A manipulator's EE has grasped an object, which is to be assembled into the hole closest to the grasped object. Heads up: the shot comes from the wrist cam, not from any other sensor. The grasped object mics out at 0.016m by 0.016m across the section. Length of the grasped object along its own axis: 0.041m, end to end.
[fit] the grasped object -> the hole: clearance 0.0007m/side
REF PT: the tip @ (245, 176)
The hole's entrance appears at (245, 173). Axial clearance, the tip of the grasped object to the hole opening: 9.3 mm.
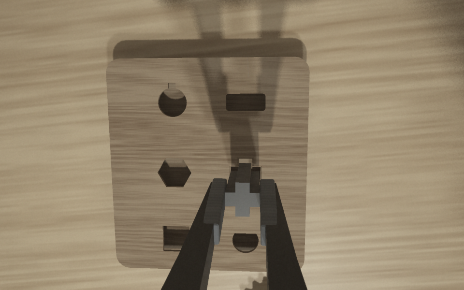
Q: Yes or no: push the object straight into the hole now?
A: Yes. It's lined up and straight, so push it straight in.
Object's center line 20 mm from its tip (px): (243, 186)
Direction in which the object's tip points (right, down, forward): [0.07, -0.16, 0.99]
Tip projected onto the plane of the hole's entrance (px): (245, 172)
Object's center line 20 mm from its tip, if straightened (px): (243, 186)
